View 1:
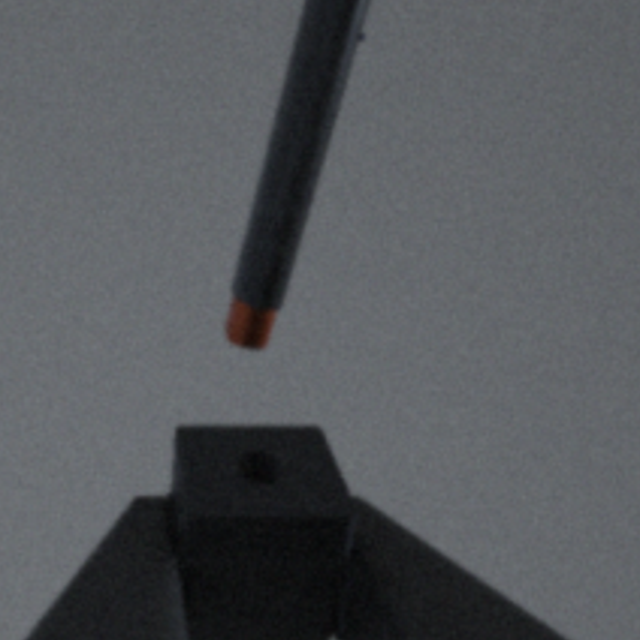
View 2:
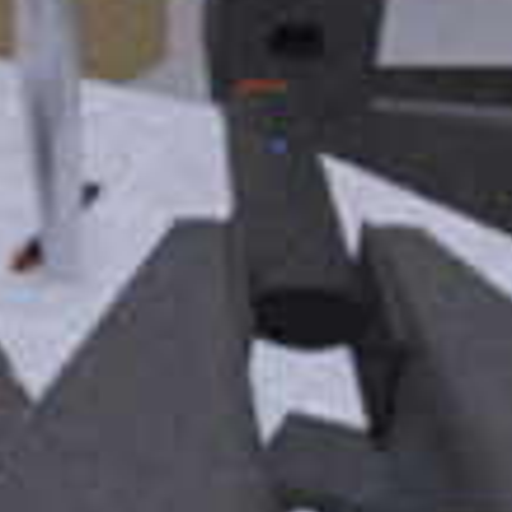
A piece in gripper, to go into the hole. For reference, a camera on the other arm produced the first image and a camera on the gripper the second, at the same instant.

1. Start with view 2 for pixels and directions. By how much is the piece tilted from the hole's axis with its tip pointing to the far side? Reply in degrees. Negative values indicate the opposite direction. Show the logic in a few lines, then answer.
If it were straight, the piece would be seen about 25° from end-on
It's seen about 15° from end-on
Its tail end leans 25 - 15 = 10° to the near side, so its tip points to the far side
Answer: 10
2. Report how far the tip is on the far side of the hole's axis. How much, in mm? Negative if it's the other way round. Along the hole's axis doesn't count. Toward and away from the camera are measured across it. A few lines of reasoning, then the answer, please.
View 2: tip at (262, 101), hole at (297, 42)
View 1: tip at (244, 338), hole at (259, 467)
Let g be the gap along the axis, d the offset away from view 2's camera, and s the offset to the right in view 2
s ≈ -6.0 mm
In view 2 it looks 5.5 mm out along the axis: 0.39 g + 0.92 d + 0.04 s = 5.5
In view 1 it looks 14.3 mm out along the axis: 0.87 g - 0.26 d - 0.43 s = 14.3
Solving: g = 13.6 mm, d = 0.5 mm
Answer: 0.5
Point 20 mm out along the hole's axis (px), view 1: (281, 302)
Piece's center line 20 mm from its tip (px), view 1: (295, 152)
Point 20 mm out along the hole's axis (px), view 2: (316, 106)
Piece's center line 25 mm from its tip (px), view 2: (273, 160)
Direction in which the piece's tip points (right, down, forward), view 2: [0.08, -0.38, 0.92]
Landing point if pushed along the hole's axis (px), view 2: (252, 58)
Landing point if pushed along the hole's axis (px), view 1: (233, 444)
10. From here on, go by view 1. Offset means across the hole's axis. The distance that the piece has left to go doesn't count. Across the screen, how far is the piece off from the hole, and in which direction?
3.4 mm to the left
